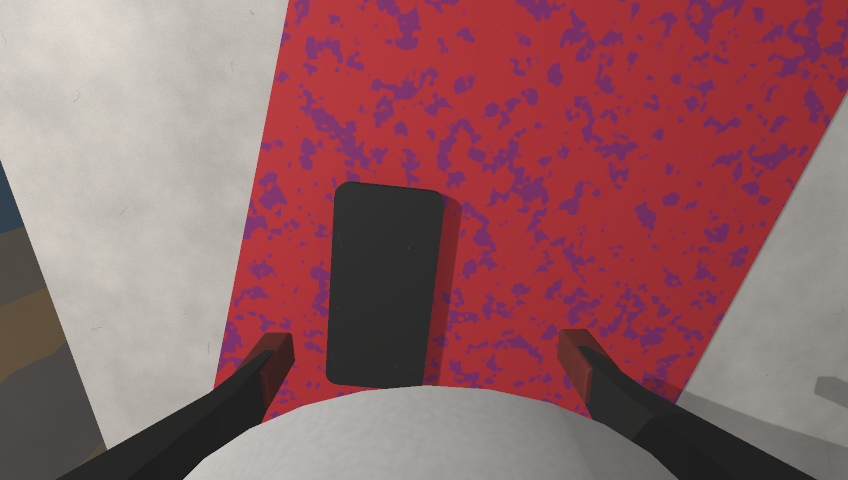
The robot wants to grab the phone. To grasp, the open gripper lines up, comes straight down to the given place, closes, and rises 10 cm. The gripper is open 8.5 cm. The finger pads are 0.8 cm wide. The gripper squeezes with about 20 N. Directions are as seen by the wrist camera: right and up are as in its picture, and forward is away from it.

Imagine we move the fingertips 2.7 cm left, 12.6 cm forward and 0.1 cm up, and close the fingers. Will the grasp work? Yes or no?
Yes

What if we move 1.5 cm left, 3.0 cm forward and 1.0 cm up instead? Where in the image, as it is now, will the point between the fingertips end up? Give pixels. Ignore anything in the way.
[388, 302]

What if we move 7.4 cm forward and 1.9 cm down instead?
[425, 344]
